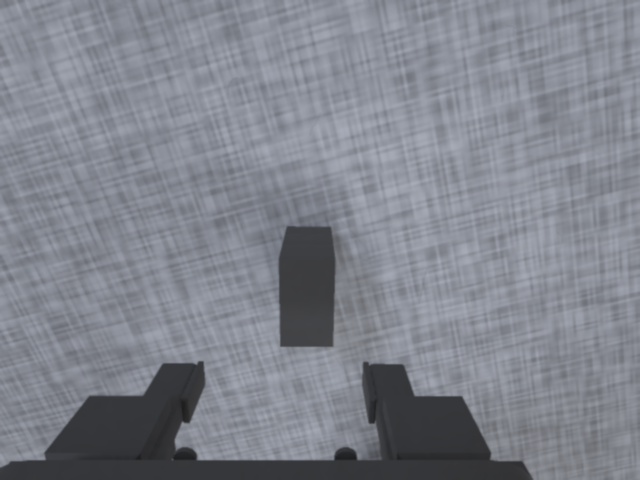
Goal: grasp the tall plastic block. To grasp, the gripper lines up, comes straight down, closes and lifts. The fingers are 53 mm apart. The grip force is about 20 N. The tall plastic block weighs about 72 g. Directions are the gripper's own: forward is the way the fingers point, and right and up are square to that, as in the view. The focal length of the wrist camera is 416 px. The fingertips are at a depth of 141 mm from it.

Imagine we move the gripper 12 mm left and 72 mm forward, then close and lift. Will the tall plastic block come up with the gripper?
No

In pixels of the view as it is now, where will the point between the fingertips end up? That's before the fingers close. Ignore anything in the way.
(270, 285)

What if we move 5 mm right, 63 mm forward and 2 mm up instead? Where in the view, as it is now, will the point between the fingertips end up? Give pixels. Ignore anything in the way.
(303, 289)

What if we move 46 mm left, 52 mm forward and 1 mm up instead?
(190, 301)

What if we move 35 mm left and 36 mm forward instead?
(205, 320)
